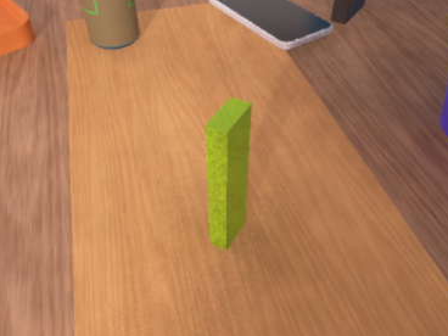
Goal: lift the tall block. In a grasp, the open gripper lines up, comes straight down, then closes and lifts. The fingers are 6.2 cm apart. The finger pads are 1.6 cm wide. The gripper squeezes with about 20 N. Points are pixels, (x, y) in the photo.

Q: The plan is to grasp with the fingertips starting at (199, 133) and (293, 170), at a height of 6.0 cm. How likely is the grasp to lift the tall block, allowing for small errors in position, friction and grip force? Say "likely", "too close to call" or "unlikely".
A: likely
